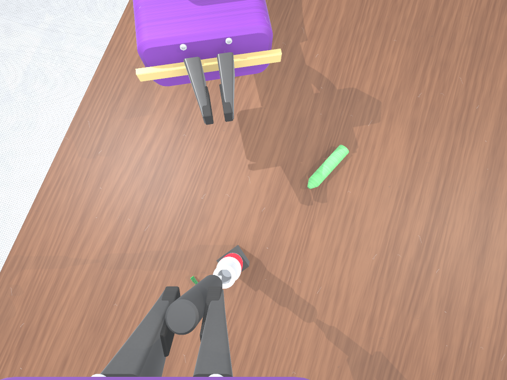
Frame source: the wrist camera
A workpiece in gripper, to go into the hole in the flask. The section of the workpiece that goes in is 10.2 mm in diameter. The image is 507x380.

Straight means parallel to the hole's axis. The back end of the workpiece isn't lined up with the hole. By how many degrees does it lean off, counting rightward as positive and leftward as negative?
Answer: -2°
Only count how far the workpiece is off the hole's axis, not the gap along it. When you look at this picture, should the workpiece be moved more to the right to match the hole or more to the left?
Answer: right
